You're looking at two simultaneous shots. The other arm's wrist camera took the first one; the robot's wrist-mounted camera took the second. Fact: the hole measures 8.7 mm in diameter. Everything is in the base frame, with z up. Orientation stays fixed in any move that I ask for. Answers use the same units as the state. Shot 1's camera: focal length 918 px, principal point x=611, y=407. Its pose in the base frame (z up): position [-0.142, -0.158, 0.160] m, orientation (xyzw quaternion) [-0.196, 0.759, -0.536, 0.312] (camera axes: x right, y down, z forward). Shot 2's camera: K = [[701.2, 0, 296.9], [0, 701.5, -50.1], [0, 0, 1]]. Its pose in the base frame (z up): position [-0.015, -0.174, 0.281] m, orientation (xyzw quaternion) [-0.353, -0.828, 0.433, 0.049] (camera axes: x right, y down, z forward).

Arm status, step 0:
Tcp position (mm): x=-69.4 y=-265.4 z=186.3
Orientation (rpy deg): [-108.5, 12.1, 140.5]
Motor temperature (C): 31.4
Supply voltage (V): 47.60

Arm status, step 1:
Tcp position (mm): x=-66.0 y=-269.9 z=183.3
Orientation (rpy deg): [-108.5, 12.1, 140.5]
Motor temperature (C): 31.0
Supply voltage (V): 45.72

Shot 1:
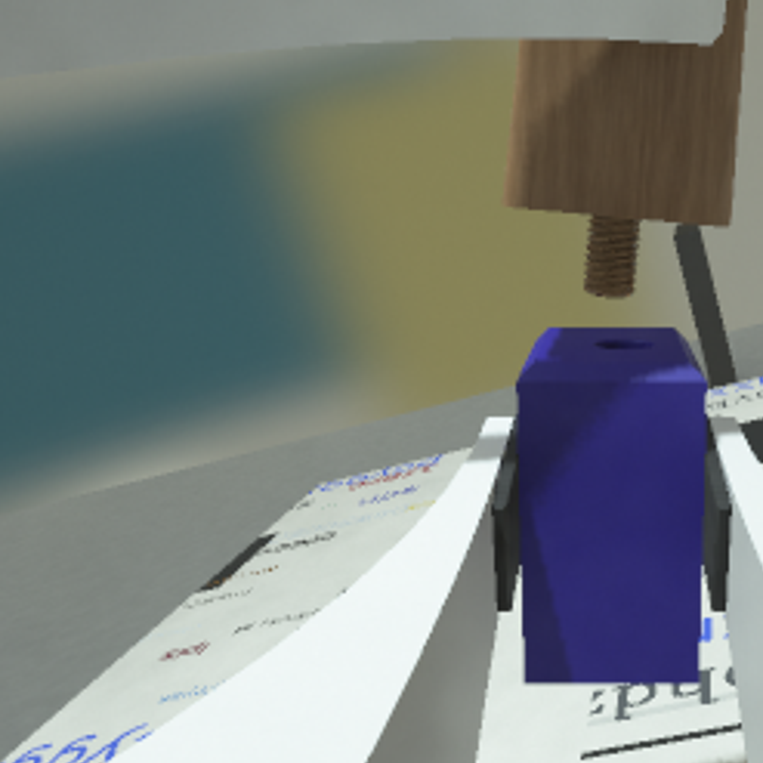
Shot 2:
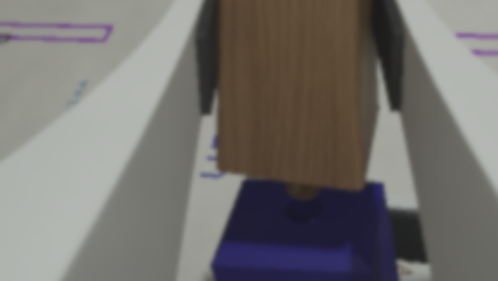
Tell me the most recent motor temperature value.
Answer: 31.0 C
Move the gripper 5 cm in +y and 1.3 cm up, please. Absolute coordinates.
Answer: x=-66.0 y=-219.9 z=196.3
